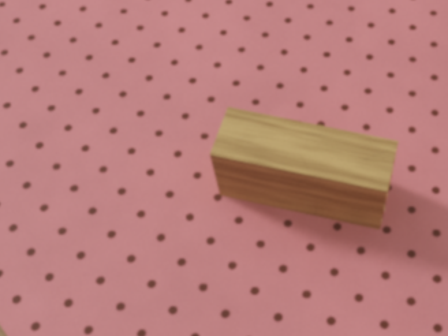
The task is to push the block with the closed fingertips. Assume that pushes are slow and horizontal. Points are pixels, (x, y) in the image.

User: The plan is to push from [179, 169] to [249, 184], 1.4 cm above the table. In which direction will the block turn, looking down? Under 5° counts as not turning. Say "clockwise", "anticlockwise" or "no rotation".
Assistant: anticlockwise
